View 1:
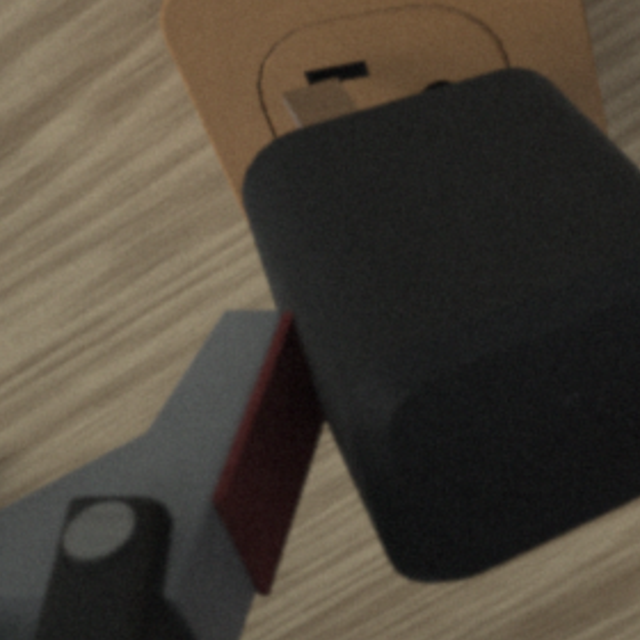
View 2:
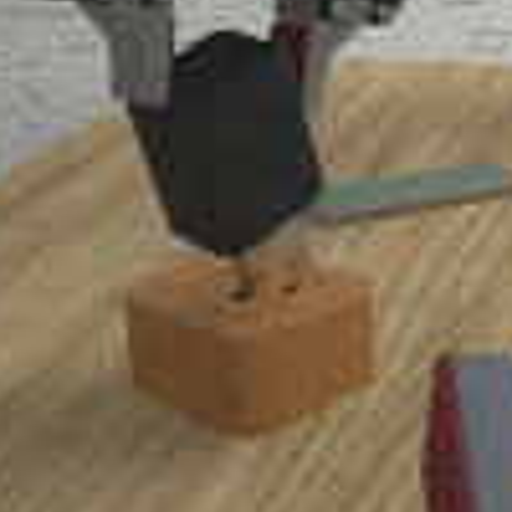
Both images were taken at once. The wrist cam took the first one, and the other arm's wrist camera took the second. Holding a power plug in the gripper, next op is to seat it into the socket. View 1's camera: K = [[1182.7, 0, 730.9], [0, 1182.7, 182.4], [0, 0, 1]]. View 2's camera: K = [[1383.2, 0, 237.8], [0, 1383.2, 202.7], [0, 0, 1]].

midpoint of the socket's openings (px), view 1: (394, 109)
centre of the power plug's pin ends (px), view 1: (365, 123)
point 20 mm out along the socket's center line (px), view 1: (396, 210)
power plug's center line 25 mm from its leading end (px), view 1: (436, 226)
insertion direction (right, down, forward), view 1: [-0.23, -0.60, 0.77]
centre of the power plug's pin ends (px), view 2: (269, 274)
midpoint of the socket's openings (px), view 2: (258, 288)
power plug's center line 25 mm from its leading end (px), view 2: (243, 192)
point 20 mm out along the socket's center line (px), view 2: (254, 211)
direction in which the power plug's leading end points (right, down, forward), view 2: [0.26, 0.80, 0.54]
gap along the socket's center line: 3 mm
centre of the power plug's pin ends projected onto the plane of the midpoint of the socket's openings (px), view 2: (269, 284)
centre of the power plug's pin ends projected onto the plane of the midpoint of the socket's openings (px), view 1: (365, 111)

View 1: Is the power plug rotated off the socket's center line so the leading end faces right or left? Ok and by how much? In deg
17.2 deg left

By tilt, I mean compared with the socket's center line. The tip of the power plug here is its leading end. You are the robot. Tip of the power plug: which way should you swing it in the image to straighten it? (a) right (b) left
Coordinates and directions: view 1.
a

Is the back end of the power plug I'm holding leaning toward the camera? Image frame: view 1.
Yes.

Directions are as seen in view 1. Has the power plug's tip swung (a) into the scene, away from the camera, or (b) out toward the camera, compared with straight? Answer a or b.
a

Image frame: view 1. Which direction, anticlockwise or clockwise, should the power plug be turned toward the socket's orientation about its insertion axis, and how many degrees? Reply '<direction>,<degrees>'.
anticlockwise,4.5

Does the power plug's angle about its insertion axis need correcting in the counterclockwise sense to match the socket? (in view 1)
Yes.

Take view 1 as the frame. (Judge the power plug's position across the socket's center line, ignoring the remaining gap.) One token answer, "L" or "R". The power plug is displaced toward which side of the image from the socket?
L

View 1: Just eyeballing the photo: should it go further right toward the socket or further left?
It should go further right.

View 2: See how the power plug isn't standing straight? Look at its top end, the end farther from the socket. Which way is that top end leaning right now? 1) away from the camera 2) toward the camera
2

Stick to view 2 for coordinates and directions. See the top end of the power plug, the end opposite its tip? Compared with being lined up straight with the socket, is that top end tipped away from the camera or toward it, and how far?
Toward the camera, 14.8 degrees.
